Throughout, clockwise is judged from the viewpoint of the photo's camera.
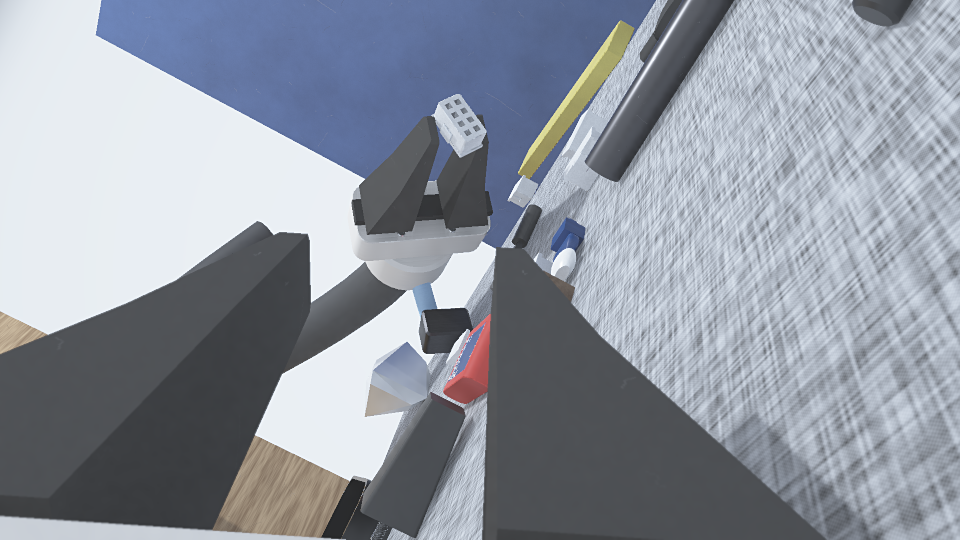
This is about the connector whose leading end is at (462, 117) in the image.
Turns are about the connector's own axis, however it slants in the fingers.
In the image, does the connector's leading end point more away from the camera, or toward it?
toward

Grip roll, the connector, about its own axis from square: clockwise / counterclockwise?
counterclockwise
